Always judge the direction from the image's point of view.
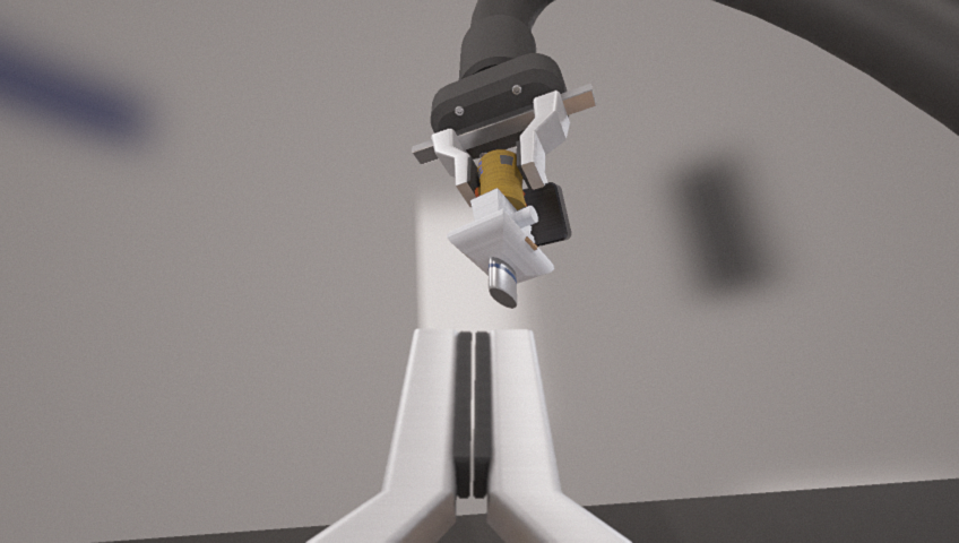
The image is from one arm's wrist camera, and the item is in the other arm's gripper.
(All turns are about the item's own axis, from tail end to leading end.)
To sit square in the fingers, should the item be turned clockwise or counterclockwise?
clockwise
